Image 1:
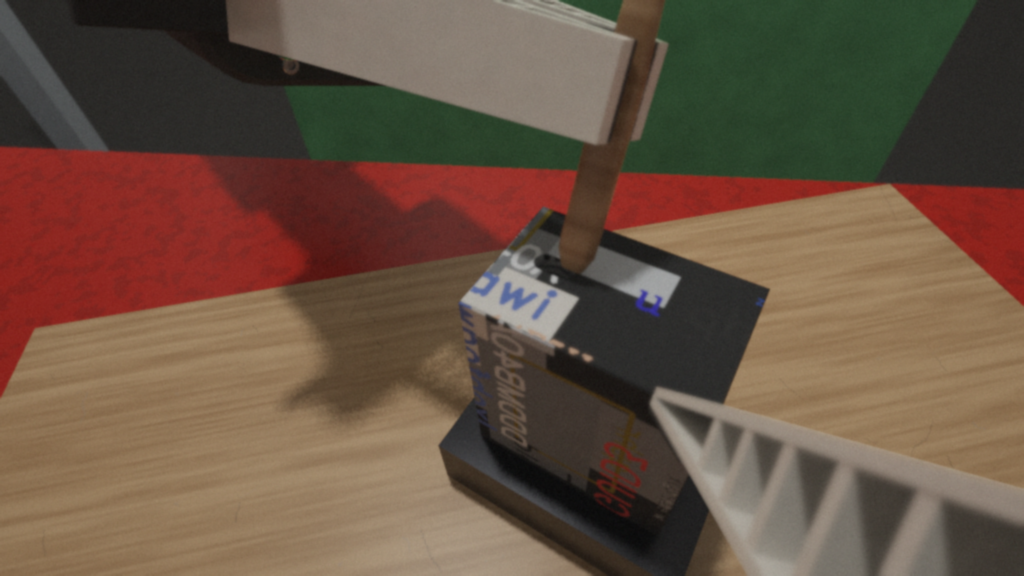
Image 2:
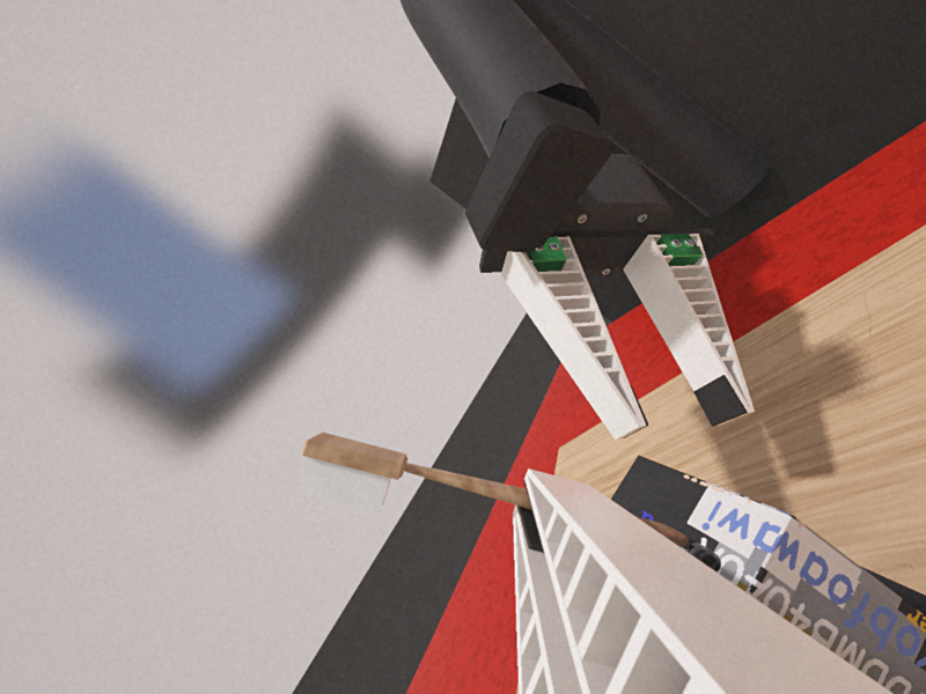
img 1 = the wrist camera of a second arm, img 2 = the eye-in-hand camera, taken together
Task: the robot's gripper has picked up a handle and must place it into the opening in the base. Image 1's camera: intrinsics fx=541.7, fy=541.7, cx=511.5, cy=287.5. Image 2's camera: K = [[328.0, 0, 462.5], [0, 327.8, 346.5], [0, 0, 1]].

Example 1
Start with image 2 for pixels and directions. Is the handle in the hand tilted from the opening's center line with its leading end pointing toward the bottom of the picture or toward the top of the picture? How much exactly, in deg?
21.1° up

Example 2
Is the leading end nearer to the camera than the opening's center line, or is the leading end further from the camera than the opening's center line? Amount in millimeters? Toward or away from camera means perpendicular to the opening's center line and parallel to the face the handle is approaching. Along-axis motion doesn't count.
5 mm further

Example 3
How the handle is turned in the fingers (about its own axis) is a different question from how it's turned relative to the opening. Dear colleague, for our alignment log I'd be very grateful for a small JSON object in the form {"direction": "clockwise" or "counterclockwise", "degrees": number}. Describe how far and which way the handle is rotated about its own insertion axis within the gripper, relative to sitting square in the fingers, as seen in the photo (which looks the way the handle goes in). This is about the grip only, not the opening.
{"direction": "counterclockwise", "degrees": 15.8}

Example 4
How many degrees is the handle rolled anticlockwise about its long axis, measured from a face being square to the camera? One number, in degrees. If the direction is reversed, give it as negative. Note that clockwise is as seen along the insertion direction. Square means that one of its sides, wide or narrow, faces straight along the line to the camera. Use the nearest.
-15.8

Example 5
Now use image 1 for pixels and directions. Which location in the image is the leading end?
(572, 268)

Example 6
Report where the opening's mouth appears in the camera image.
(554, 266)

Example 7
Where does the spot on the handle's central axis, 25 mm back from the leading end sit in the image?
(601, 159)

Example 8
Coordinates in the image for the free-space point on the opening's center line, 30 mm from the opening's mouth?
(557, 155)

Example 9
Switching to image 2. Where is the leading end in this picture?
(682, 538)

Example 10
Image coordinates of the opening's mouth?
(703, 557)

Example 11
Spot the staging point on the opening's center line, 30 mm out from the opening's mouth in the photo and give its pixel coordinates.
(614, 491)

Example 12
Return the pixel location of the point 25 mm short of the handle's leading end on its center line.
(599, 517)

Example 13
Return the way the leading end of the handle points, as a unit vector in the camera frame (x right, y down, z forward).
[0.96, 0.27, 0.06]

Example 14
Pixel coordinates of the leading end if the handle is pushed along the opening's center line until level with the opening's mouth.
(690, 544)

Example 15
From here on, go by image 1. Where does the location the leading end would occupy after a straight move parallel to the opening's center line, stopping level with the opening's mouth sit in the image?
(571, 276)
